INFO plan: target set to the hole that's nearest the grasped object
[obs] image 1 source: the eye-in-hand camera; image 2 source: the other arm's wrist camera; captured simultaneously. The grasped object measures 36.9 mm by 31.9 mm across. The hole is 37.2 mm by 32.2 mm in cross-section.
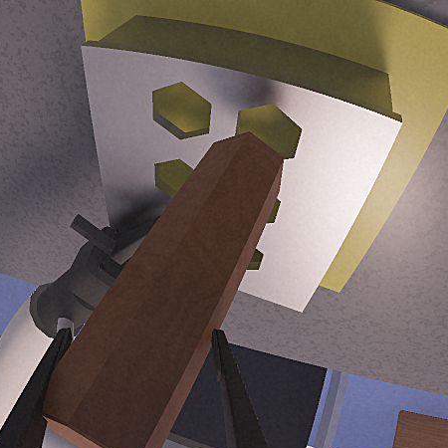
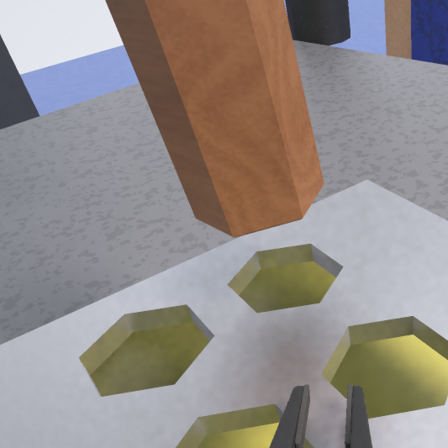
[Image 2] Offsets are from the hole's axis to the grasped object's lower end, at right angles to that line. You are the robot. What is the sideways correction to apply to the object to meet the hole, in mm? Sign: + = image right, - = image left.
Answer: +2.4 mm

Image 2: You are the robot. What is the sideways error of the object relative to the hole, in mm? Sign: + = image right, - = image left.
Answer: -2.4 mm

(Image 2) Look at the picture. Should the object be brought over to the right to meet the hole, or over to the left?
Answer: right

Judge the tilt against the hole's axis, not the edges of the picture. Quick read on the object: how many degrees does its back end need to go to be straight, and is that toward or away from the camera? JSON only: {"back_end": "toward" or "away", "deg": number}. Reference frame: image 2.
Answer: {"back_end": "toward", "deg": 3}

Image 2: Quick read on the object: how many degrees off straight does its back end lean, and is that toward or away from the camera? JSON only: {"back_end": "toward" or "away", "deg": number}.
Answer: {"back_end": "away", "deg": 3}

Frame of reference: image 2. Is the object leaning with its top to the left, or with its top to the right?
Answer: Top to the left

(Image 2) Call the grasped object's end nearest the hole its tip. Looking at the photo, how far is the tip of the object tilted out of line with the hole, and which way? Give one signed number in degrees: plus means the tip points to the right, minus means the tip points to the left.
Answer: 4°

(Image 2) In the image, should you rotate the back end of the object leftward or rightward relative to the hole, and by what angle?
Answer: Rightward, 4°

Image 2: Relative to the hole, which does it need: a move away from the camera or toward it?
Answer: away

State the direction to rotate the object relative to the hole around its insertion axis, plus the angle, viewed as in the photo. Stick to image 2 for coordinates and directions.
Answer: clockwise, 7°

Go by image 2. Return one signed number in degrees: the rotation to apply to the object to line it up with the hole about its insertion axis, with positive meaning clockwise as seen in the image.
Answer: 7

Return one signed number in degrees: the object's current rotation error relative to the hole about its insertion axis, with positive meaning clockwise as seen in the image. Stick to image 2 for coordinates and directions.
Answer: -7
